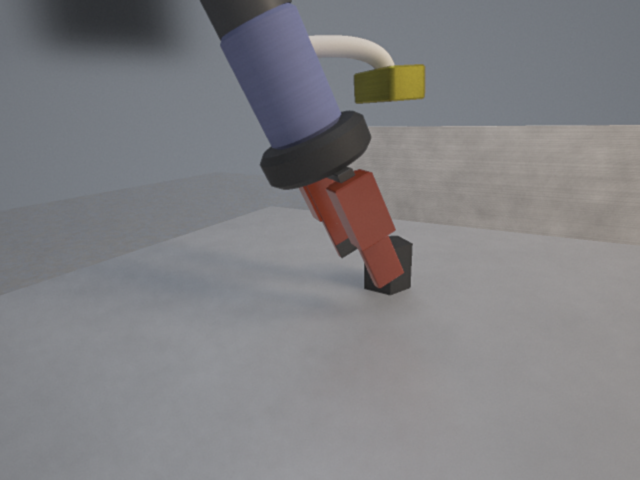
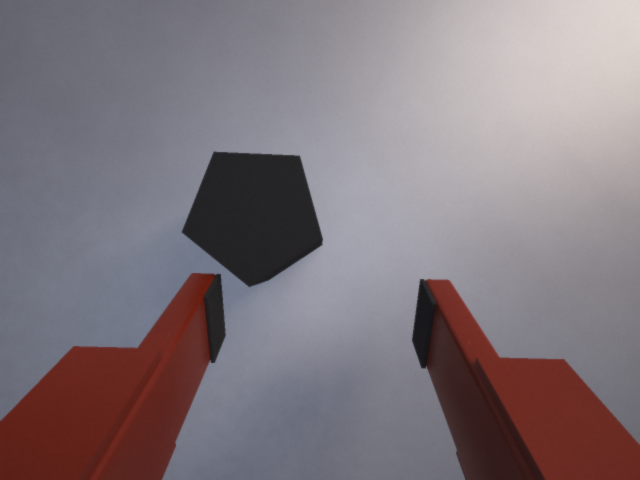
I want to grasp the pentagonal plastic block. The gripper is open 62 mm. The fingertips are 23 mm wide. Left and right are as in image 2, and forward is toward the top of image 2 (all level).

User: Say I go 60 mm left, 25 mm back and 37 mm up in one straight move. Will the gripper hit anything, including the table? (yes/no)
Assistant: no
